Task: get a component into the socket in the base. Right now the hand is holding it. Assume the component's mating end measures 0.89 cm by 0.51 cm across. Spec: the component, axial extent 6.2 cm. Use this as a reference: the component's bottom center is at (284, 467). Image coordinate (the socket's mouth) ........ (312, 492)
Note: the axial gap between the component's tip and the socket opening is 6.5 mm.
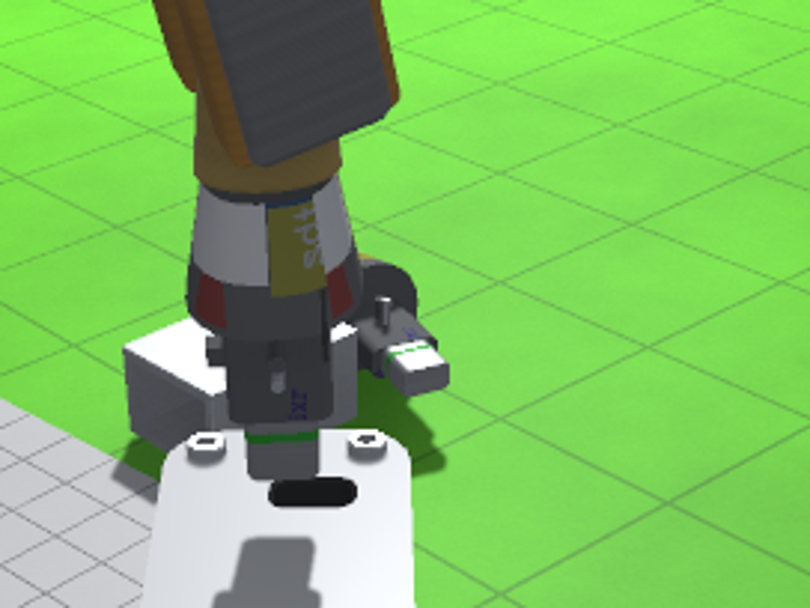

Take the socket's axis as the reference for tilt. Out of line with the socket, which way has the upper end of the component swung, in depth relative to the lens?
Toward the lens

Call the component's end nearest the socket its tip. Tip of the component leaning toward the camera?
No

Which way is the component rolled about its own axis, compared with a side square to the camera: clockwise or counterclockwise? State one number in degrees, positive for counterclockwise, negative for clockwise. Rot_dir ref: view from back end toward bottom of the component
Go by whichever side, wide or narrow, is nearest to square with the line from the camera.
-2

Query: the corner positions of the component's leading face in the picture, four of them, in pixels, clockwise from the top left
(249, 455), (318, 452), (319, 478), (249, 482)

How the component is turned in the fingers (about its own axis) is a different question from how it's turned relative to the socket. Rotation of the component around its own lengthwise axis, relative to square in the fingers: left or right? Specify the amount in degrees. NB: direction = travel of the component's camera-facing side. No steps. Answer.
left, 16 degrees

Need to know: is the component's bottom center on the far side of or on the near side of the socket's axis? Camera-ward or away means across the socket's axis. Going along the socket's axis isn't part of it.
near side

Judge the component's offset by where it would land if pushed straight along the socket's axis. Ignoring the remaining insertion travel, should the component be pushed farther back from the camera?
Yes.

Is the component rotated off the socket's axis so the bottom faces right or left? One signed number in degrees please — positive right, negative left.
1

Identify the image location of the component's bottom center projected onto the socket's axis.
(311, 446)

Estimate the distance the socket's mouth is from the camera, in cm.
22.8 cm

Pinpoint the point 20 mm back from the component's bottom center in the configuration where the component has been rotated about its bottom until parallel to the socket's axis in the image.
(279, 310)

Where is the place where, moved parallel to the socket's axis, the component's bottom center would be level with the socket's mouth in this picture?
(285, 513)

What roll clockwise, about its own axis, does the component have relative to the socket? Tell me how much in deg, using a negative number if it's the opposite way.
-2
